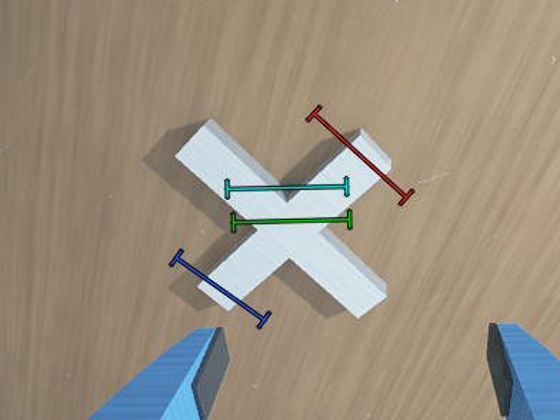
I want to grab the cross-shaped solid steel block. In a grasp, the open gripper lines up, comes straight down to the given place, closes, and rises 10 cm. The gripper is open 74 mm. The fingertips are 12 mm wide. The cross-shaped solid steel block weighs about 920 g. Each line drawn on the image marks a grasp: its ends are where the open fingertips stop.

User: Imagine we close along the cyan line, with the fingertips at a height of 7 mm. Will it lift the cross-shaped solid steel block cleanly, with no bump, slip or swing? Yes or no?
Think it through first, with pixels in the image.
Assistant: Open fingertips: (227, 189) and (346, 186)
Way in: a finger hits the cross-shaped solid steel block at (347, 182).
Answer: No
